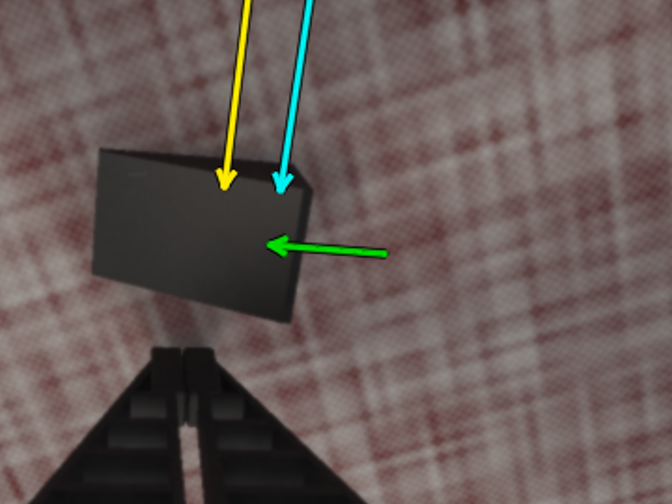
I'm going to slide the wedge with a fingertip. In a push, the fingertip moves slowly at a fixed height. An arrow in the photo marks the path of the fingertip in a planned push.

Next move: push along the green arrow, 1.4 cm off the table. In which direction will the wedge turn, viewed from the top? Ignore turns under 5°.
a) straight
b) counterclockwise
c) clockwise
a

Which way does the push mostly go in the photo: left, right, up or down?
left

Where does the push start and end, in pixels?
From (384, 253) to (270, 245)
